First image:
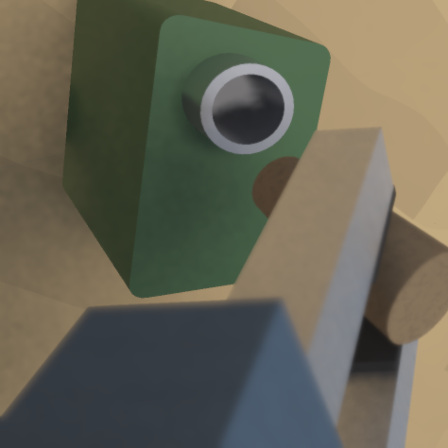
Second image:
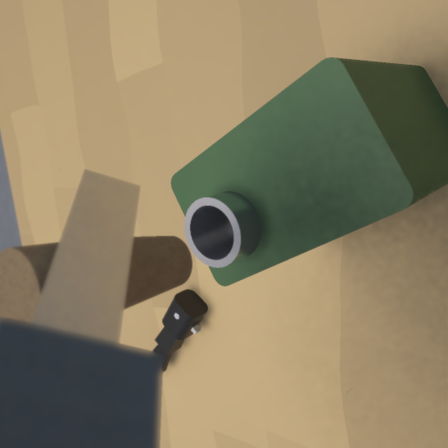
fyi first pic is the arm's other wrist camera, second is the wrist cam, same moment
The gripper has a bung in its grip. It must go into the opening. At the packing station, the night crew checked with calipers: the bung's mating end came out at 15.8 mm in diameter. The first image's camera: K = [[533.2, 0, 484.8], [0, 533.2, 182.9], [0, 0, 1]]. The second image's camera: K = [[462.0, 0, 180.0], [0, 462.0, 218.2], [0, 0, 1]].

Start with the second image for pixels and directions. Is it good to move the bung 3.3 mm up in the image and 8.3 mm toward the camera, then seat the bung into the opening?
No. That move goes the wrong way. Swing the bung's tail end 6 deg down in the image and 4 deg away from the camera, pivoting on its tip. Shift the bung 3.3 mm up in the image and 8.3 mm away from the camera. Then slide it straight in.

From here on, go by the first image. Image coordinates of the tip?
(281, 184)

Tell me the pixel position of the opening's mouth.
(250, 110)

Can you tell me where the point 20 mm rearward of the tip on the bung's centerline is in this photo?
(345, 234)

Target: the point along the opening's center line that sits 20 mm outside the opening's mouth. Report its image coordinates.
(294, 137)

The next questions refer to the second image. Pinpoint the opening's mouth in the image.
(211, 232)

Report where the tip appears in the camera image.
(173, 260)

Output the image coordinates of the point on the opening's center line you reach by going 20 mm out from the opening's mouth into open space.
(163, 250)

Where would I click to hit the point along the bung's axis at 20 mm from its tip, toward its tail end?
(107, 275)

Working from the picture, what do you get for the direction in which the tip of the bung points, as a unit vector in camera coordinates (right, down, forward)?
[0.66, -0.08, 0.75]

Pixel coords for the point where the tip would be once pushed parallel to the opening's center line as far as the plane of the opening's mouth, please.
(236, 236)

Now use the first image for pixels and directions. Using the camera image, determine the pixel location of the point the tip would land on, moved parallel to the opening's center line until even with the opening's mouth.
(225, 142)
